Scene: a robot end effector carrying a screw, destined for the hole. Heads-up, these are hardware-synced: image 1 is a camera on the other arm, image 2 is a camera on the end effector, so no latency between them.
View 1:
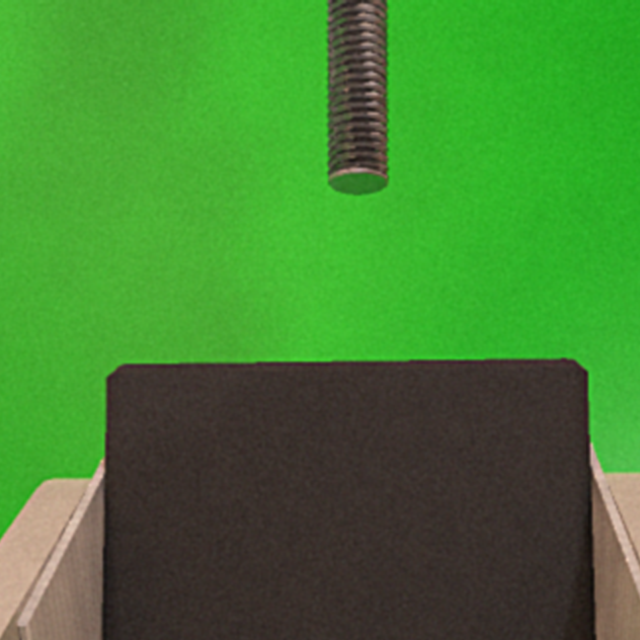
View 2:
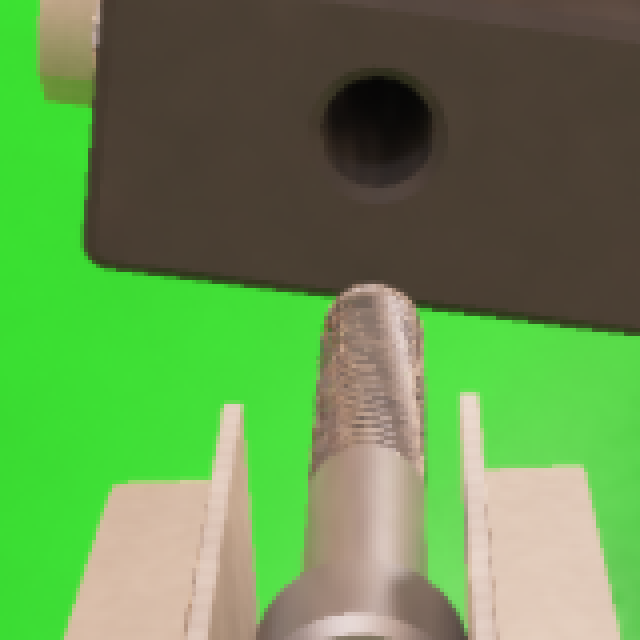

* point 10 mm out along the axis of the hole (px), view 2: (376, 183)
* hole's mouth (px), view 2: (377, 136)
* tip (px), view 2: (372, 330)
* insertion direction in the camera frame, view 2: [0.00, -0.43, 0.90]
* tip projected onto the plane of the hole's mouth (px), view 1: (359, 396)
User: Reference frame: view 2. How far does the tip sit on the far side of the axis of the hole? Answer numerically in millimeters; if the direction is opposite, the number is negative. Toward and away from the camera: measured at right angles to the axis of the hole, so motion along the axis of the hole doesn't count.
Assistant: 6
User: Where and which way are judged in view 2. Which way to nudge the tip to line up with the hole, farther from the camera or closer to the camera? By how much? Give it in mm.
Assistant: 6 mm closer
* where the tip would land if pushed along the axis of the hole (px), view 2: (375, 217)
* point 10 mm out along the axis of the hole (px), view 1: (363, 273)
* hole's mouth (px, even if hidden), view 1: (364, 383)
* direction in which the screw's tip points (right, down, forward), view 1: [0.01, 0.99, -0.11]
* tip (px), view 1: (358, 184)
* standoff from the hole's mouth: 21 mm
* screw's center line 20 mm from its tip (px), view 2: (367, 474)
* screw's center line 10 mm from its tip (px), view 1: (357, 84)
